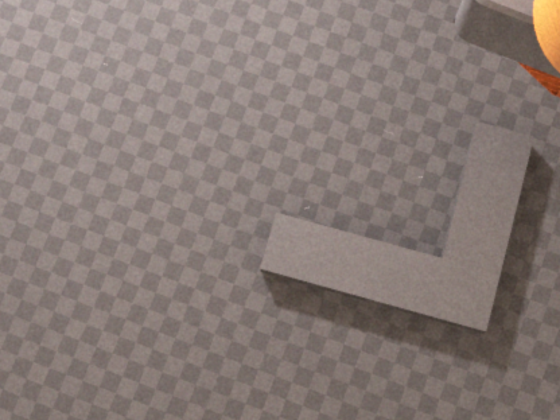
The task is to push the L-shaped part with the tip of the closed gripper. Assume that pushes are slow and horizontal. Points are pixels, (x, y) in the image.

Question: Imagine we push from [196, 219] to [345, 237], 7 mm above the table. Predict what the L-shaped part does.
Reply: It slides along with almost no turn.
